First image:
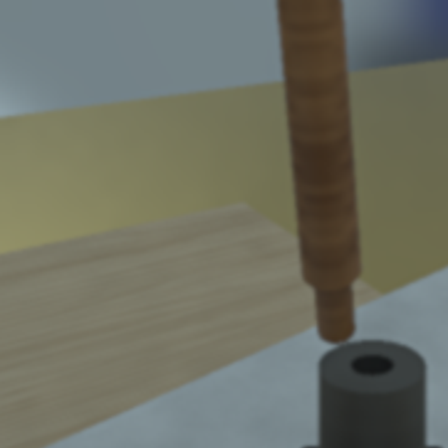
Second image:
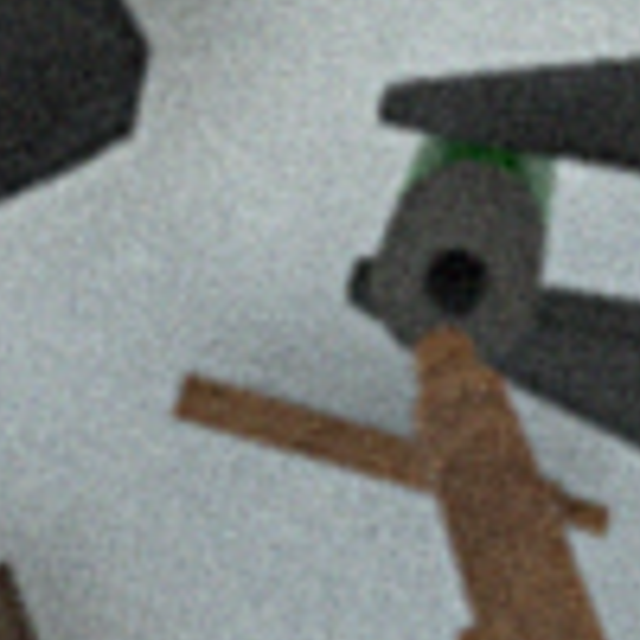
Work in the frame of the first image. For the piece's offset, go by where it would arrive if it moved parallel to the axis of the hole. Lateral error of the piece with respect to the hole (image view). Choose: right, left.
Left

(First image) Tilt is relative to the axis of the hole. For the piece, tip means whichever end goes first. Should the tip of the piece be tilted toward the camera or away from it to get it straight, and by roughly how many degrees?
Toward the camera, 16°

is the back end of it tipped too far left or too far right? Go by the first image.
left

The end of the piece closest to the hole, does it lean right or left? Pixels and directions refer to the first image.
It leans right.

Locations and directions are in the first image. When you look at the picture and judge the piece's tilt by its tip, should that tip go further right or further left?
The tip should go further left.
